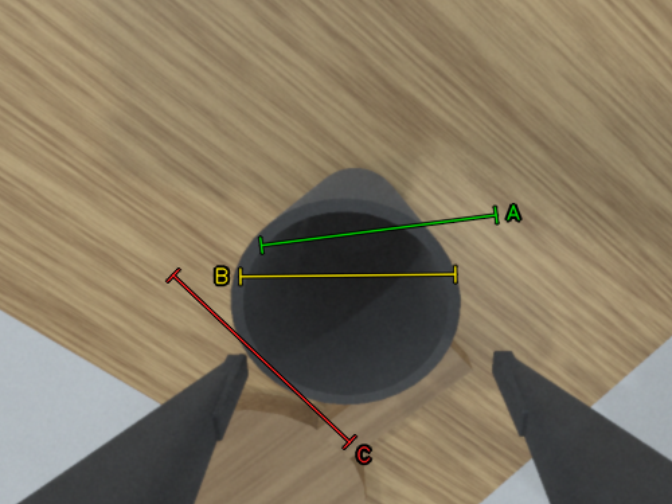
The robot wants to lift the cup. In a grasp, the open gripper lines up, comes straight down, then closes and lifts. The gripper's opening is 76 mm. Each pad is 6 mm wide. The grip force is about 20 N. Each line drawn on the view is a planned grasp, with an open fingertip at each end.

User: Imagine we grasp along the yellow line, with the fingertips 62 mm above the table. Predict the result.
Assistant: It's held firmly, and lifts cleanly.
